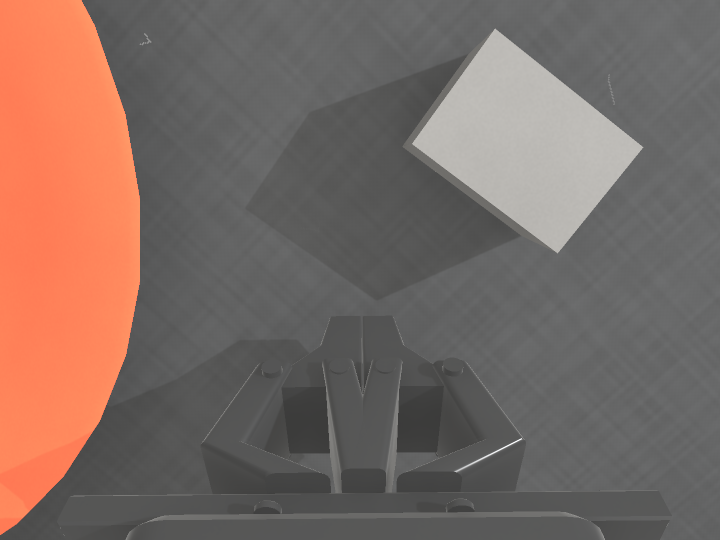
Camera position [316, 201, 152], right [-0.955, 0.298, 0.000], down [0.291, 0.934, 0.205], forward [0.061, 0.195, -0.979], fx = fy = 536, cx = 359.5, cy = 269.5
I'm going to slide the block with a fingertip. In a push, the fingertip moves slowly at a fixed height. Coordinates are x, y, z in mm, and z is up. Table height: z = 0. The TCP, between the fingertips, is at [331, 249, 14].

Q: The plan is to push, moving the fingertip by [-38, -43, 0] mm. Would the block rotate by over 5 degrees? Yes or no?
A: Yes

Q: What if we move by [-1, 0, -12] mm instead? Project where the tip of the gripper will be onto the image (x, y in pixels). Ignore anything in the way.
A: [365, 333]

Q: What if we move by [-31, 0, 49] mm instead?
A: [530, 393]

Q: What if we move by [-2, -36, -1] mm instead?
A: [327, 218]
